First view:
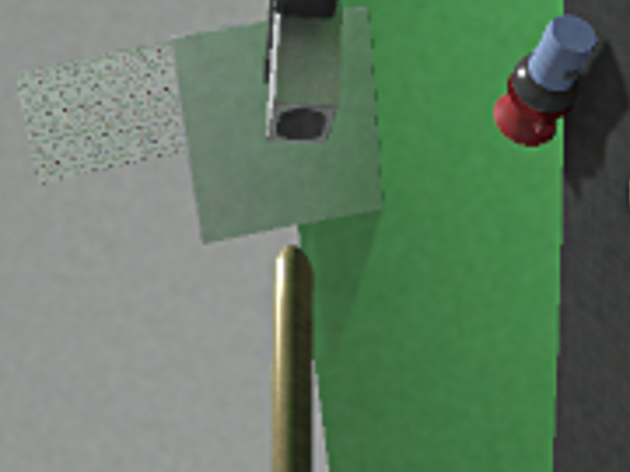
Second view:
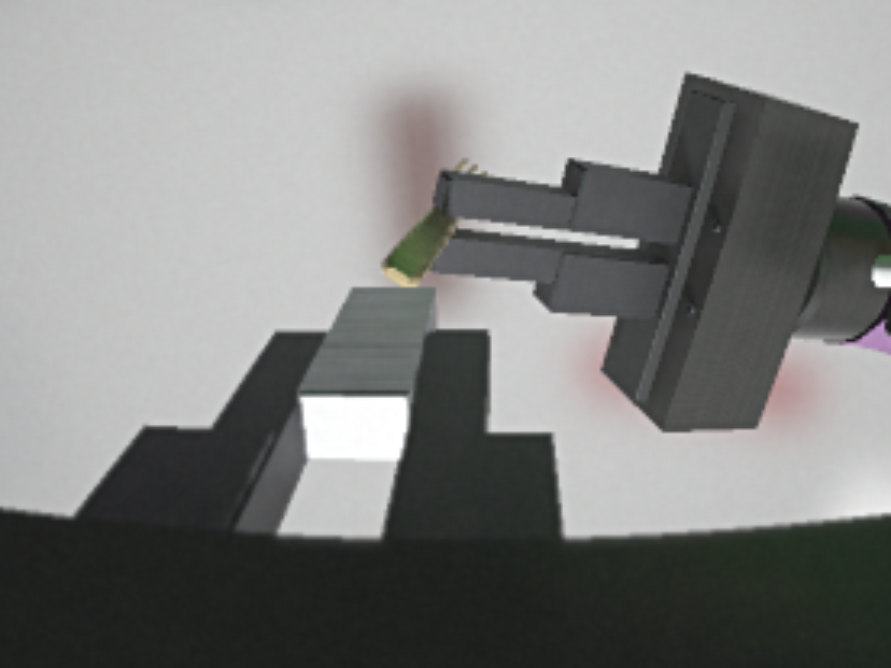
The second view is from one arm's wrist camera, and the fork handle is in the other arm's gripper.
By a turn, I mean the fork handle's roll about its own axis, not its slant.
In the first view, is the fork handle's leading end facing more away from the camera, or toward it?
away

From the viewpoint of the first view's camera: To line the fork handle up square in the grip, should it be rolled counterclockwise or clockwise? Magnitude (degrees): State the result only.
18.7 degrees clockwise
